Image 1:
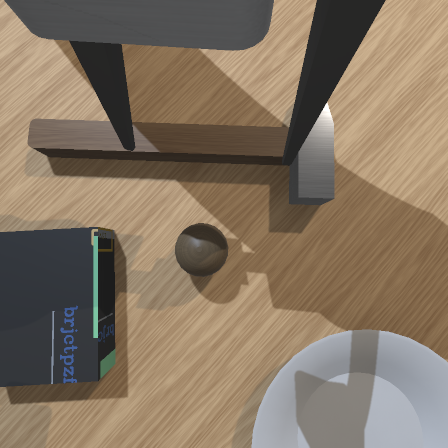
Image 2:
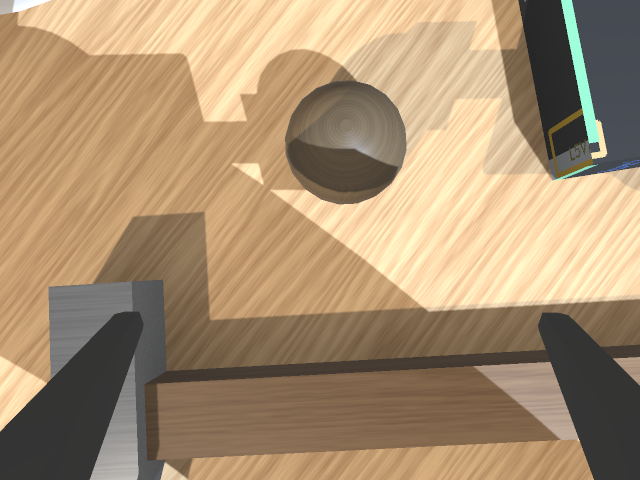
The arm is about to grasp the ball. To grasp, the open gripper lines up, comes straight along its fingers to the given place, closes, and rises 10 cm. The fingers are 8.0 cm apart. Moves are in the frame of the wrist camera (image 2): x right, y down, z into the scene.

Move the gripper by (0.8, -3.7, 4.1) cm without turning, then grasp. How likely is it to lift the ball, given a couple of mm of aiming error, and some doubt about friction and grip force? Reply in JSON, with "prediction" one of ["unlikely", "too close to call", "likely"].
{"prediction": "unlikely"}

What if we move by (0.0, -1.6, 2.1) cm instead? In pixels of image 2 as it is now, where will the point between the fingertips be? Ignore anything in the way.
(334, 240)

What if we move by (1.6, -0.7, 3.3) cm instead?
(394, 271)

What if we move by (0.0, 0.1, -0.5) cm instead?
(338, 327)
